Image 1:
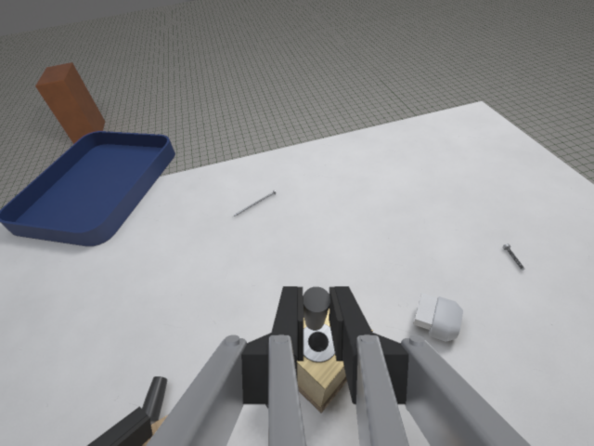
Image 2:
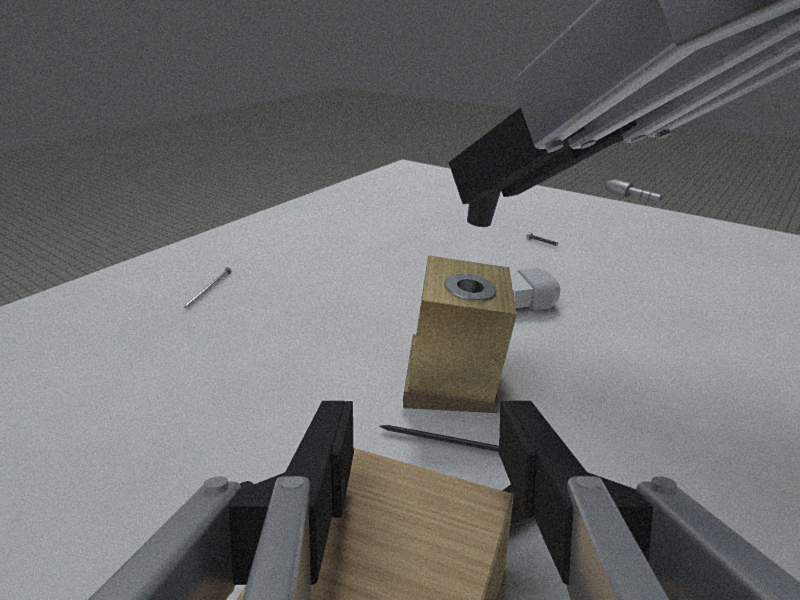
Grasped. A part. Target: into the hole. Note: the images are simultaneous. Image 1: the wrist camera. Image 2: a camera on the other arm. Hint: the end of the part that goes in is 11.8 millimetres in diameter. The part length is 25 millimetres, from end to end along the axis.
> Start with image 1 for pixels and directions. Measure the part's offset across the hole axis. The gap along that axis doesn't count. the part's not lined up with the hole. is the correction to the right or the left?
to the right
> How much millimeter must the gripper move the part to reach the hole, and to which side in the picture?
3.1 mm to the right
